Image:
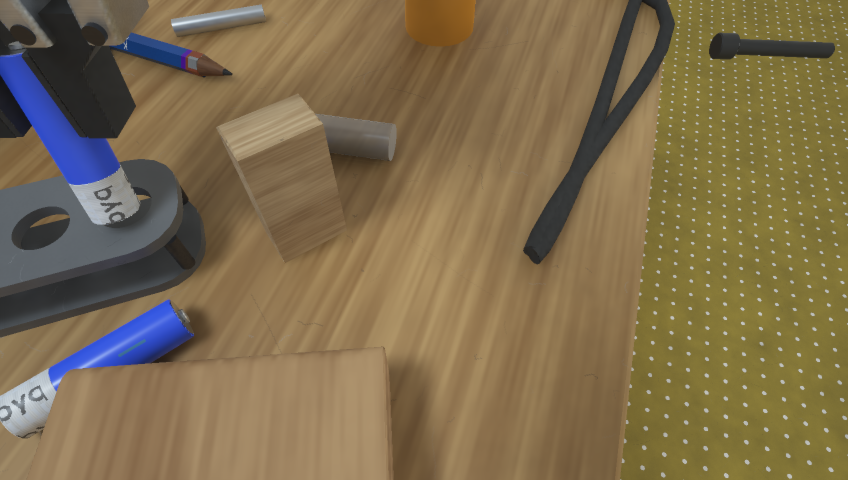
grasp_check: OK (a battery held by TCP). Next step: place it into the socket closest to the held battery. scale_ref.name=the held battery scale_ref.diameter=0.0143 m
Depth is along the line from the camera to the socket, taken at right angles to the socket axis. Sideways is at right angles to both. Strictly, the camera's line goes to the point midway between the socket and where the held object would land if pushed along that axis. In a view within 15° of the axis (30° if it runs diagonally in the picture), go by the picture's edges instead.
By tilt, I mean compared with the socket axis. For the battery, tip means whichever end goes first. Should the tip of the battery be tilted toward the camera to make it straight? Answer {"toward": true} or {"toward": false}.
{"toward": false}

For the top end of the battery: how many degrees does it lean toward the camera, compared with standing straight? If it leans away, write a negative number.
-17°

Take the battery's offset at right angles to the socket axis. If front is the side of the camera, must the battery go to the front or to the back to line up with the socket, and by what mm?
To the back, 4 mm.

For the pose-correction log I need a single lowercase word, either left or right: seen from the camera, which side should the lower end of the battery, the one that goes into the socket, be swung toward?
right

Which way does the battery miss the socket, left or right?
left
